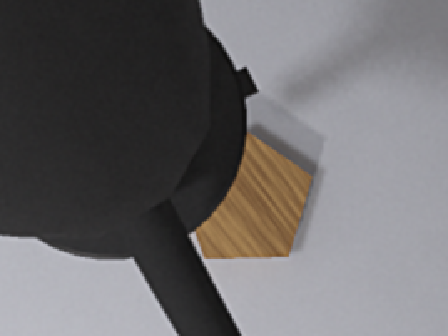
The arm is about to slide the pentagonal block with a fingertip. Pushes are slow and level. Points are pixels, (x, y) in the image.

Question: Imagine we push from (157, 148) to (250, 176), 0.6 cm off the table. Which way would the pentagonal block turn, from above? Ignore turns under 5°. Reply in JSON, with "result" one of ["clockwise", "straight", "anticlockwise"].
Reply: {"result": "clockwise"}
